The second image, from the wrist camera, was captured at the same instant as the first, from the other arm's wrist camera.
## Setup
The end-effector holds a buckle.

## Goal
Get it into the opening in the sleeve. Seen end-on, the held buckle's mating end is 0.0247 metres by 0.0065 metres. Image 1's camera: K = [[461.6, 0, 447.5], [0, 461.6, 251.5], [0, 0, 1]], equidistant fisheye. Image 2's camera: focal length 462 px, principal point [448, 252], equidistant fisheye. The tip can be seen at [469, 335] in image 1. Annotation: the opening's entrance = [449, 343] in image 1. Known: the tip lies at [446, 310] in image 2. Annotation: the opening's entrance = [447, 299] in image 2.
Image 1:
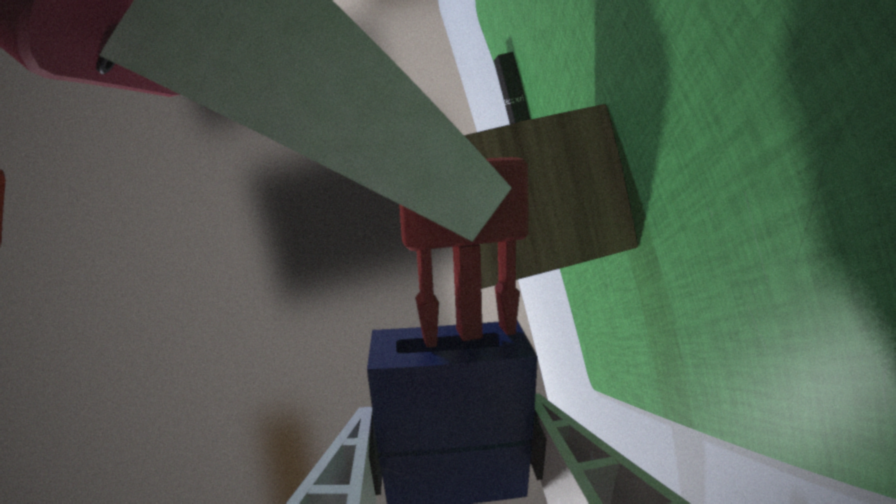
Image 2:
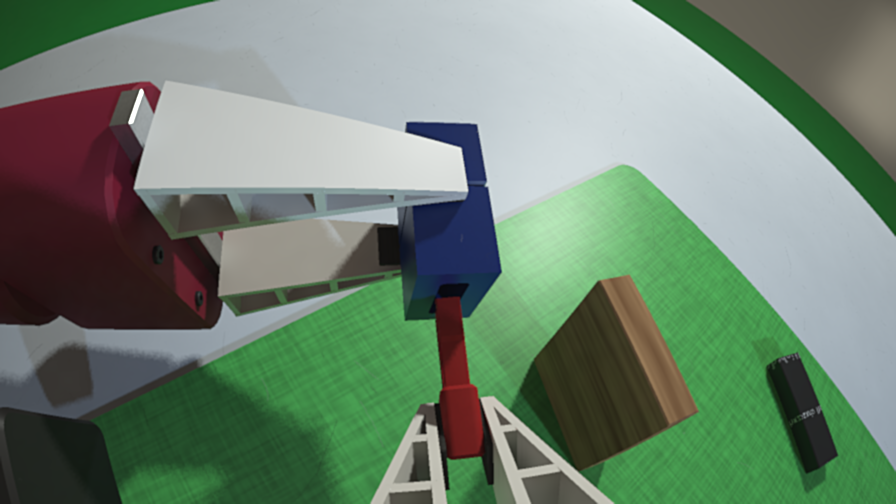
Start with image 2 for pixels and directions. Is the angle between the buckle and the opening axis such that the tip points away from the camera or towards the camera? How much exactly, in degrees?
away, 0.6°

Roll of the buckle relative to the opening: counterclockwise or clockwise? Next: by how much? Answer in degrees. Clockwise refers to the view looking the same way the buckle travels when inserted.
counterclockwise, 7.7°

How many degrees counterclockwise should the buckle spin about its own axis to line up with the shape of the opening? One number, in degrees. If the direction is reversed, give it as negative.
-7.7

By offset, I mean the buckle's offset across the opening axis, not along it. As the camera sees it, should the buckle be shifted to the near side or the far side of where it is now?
the near side

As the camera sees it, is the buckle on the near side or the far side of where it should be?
the far side
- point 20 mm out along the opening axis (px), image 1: [446, 265]
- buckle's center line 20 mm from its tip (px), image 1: [466, 257]
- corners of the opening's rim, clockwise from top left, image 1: [396, 339], [498, 332], [504, 346], [395, 354]
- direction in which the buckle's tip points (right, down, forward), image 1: [0.05, 0.96, 0.27]
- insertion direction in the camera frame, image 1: [0.03, 0.96, 0.27]
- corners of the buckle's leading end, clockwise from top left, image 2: [435, 298], [459, 296], [455, 320], [435, 321]
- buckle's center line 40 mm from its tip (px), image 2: [462, 450]
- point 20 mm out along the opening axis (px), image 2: [454, 370]
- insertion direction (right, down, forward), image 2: [-0.10, -0.91, 0.40]
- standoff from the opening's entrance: 1.5 mm
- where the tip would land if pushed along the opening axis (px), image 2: [445, 305]
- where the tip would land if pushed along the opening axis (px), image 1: [469, 340]
